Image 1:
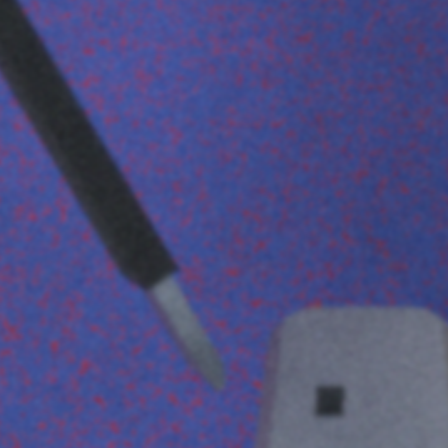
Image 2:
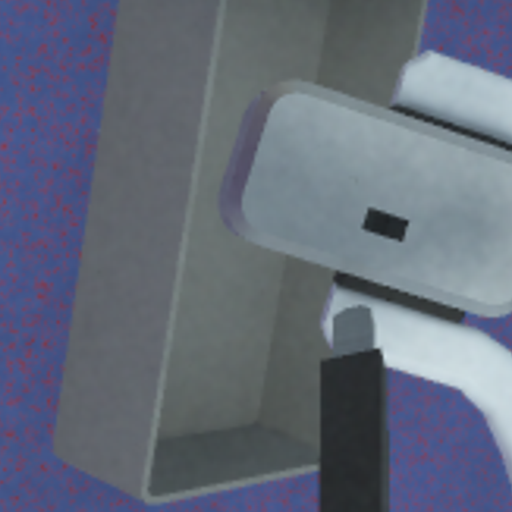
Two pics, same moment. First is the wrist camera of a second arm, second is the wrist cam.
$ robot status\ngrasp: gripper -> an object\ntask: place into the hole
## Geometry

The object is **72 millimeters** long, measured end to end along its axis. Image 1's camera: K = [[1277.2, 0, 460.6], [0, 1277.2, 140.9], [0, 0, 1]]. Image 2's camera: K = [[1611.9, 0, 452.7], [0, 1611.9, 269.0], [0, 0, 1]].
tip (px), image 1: (218, 386)
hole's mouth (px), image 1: (329, 400)
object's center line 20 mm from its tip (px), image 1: (107, 200)
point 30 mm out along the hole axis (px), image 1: (328, 85)
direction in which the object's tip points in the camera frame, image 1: [0.38, 0.84, 0.40]
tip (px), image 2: (354, 309)
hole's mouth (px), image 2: (385, 224)
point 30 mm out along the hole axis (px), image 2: (440, 232)
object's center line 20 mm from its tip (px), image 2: (354, 405)
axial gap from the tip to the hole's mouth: 1.2 mm
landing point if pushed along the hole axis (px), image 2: (352, 308)
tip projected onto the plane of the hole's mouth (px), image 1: (218, 397)
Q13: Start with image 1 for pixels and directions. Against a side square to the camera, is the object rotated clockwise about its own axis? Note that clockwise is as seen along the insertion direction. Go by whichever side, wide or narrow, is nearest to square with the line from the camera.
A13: no
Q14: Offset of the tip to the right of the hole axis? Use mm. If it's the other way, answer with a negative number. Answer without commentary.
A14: -9.7
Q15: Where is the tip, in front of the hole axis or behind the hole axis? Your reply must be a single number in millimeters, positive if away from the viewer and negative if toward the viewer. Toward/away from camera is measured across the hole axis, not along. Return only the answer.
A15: 1.4
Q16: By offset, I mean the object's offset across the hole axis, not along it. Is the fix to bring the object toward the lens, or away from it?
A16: Toward the lens, 1.4 mm.
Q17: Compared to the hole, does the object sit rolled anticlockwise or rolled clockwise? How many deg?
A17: 33° anticlockwise
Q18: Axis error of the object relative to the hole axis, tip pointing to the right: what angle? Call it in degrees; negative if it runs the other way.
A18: 25
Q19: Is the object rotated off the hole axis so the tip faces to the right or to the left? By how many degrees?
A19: 25° right
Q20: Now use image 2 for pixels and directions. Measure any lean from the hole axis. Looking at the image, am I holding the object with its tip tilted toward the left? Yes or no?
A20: No
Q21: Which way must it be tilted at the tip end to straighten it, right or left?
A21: left
